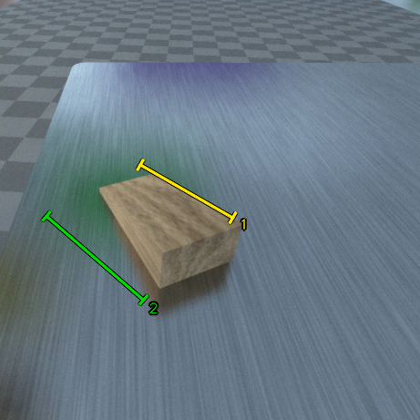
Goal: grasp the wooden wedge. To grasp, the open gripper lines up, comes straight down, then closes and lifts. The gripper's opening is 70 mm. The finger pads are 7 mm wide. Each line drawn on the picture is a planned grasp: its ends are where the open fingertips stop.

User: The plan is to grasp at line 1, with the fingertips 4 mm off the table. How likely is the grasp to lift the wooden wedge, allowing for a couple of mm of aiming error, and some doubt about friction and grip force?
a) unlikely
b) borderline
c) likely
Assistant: a
